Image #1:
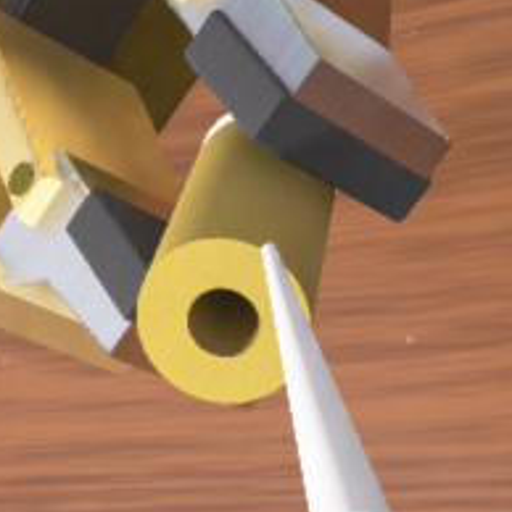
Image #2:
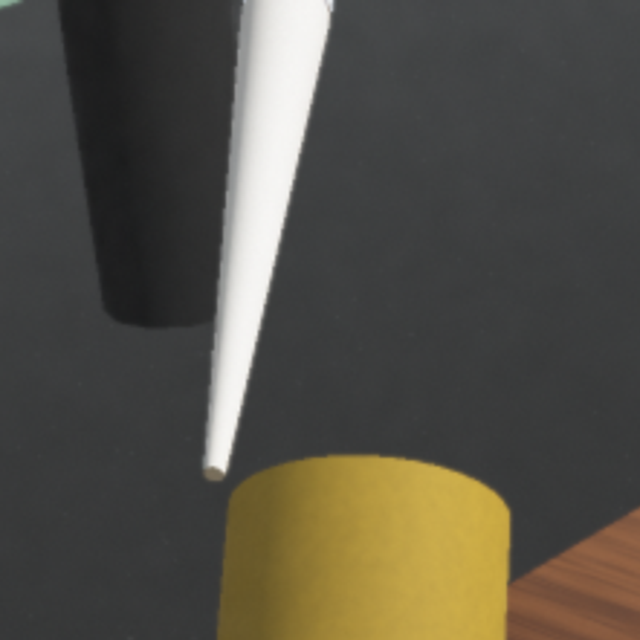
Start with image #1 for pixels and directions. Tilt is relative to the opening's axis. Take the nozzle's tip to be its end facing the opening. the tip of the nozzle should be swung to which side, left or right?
right

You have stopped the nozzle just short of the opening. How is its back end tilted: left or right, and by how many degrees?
Right, 16°

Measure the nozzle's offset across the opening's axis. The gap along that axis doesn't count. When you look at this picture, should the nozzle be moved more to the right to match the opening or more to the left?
left

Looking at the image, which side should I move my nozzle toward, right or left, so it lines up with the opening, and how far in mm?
Left, 2.4 mm

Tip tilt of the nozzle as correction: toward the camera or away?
As correction, the tip should be tilted 7° away from the camera.

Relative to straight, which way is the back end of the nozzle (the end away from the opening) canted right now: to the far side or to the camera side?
Far side

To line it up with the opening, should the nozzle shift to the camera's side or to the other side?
the other side
